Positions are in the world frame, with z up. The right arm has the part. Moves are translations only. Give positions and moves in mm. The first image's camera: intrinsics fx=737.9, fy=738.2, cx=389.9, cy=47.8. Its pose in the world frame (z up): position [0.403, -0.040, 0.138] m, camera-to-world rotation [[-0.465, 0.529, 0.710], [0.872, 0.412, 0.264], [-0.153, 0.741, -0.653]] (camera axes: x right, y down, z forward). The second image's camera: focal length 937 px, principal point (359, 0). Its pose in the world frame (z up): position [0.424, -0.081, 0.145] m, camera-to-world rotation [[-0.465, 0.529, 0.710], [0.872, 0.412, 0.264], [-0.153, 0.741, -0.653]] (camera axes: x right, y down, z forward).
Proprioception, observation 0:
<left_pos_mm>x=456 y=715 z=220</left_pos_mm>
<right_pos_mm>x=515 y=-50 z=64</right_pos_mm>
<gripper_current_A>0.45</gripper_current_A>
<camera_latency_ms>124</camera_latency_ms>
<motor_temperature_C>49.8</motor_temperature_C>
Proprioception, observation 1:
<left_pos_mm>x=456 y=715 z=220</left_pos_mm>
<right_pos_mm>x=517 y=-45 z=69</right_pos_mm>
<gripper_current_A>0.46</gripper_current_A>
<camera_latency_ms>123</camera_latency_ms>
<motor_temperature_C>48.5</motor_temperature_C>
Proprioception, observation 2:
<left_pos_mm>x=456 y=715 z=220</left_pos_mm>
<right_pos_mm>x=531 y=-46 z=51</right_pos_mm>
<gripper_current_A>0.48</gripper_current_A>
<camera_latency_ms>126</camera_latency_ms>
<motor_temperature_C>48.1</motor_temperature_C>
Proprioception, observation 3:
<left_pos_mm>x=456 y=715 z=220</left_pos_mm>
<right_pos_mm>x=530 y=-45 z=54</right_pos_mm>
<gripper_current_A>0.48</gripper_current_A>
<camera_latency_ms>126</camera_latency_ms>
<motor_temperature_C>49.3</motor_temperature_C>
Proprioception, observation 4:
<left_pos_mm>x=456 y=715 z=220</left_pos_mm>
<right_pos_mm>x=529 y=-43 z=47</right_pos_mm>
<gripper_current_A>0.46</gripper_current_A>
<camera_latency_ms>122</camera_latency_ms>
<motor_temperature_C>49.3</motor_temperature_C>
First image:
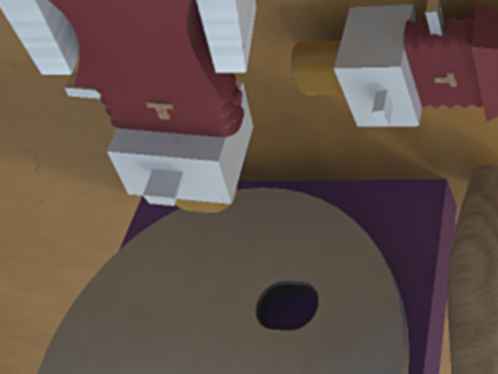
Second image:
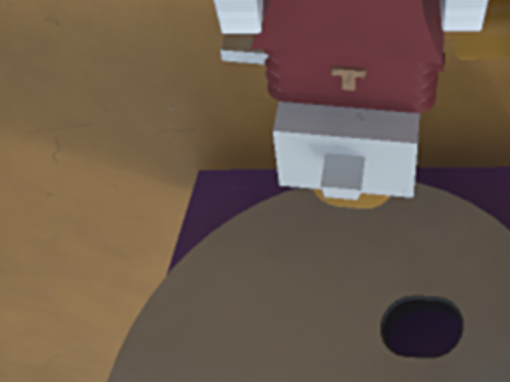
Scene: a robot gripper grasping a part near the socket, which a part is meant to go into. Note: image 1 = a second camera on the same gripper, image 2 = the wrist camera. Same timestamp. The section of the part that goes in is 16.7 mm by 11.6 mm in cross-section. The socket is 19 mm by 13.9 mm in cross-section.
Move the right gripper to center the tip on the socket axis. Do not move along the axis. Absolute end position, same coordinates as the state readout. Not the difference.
x=527 y=-41 z=52
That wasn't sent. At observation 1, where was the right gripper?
x=517 y=-45 z=69
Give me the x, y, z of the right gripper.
x=529 y=-43 z=47
